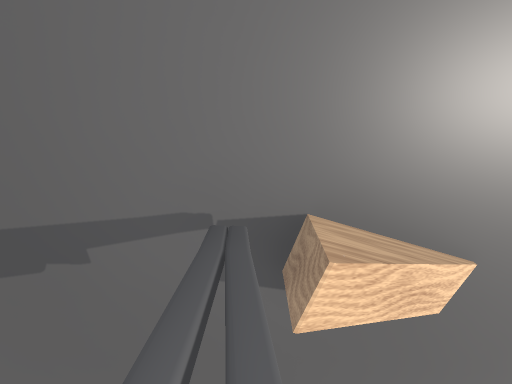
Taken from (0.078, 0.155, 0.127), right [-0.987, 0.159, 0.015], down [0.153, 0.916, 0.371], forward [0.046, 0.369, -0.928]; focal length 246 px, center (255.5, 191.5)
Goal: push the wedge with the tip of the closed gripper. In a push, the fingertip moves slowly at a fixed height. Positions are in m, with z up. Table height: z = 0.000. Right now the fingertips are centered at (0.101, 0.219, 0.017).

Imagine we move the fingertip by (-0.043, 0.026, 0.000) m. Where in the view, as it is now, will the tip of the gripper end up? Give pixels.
(316, 262)

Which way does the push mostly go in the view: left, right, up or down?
right

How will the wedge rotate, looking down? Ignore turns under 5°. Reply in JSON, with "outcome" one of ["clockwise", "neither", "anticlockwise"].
{"outcome": "neither"}

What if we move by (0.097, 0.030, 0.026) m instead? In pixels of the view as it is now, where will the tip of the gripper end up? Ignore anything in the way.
(37, 344)

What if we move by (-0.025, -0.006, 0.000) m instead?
(275, 215)
